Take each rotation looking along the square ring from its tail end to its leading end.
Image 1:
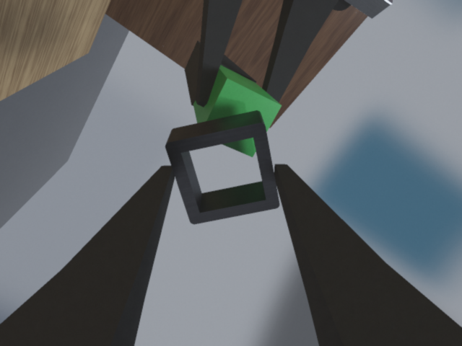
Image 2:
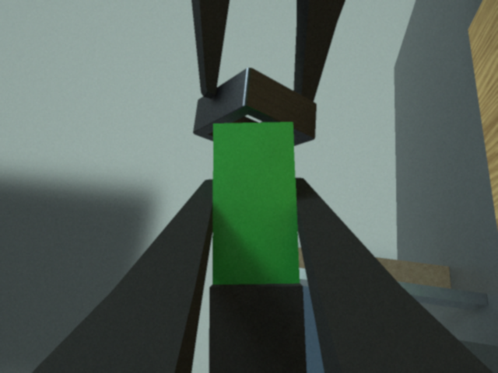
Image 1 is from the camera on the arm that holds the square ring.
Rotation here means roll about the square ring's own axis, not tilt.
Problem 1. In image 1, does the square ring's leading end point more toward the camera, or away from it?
away
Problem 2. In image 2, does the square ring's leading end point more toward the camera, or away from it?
toward
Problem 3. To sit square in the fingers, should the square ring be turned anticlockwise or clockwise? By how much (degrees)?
clockwise, 12 degrees
